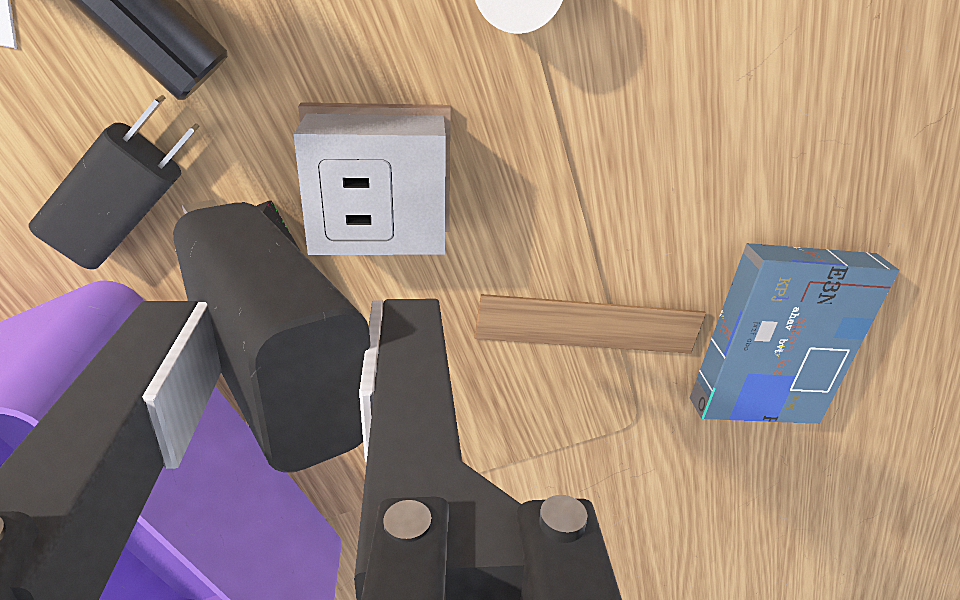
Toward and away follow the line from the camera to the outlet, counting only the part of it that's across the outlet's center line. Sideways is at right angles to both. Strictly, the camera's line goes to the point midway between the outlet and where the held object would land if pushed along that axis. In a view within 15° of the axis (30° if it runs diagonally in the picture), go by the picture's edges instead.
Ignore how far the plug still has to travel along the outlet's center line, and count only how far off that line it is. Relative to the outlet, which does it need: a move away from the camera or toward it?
away
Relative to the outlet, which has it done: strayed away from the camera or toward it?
toward
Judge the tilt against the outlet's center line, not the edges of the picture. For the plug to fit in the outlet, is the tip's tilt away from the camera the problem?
Yes
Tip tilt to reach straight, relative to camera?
16° toward the camera.
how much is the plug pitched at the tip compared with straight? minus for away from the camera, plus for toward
-16°
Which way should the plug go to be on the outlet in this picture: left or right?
right
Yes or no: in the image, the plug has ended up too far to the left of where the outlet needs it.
Yes
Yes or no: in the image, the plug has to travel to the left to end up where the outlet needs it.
No
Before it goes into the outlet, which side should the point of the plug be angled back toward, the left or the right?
It should be angled back toward the right.
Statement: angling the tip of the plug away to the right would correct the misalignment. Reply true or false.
true
